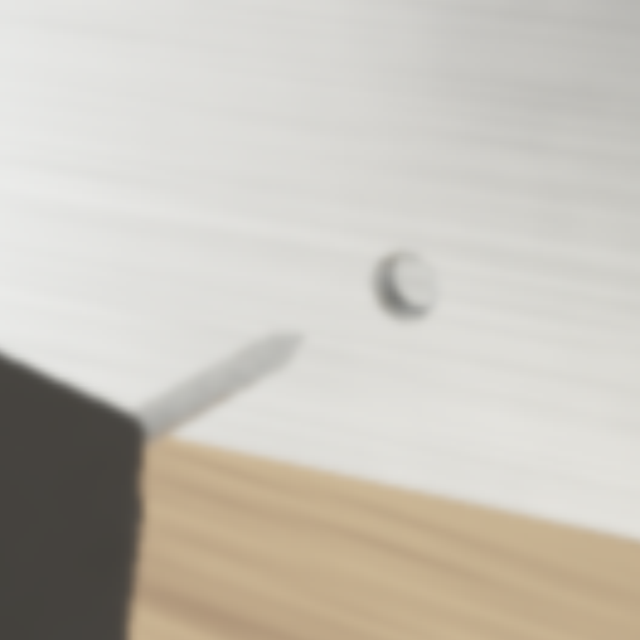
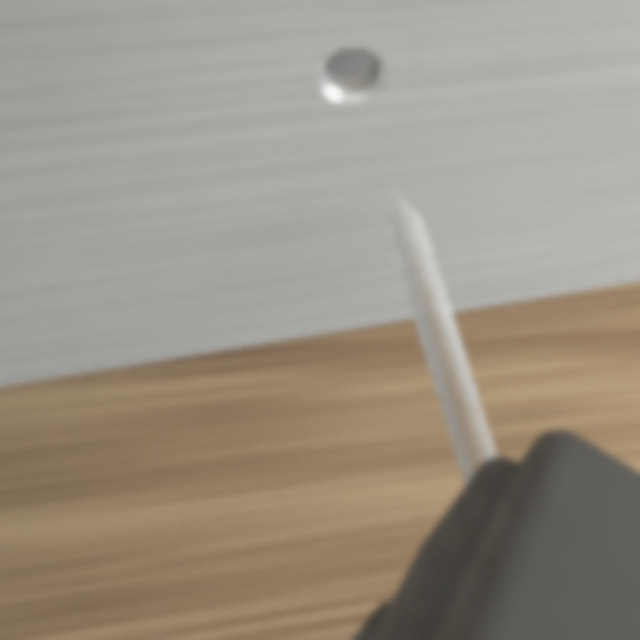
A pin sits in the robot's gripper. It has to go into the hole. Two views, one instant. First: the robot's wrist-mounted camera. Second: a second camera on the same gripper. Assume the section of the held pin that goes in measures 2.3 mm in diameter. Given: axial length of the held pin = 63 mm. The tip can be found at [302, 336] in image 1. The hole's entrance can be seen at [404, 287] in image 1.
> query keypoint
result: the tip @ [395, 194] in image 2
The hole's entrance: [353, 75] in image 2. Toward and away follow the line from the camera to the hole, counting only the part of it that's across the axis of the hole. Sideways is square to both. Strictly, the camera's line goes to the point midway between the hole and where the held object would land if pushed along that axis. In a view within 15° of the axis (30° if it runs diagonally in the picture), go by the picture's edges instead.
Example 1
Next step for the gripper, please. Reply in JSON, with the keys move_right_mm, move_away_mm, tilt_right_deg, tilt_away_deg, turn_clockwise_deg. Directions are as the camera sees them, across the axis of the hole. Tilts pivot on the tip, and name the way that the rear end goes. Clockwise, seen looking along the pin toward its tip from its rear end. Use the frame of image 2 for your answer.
{"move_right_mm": -0.4, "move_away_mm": -0.4, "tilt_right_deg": 0, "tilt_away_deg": 0, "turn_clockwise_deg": 0}
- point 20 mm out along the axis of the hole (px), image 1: [262, 368]
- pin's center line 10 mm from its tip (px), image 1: [221, 381]
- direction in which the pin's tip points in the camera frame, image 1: [0.41, -0.17, 0.90]
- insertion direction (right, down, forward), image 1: [0.41, -0.17, 0.89]
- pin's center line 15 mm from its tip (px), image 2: [439, 338]
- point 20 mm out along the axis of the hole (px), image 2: [405, 245]
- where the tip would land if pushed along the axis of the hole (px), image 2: [359, 78]
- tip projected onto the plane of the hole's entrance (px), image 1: [399, 281]
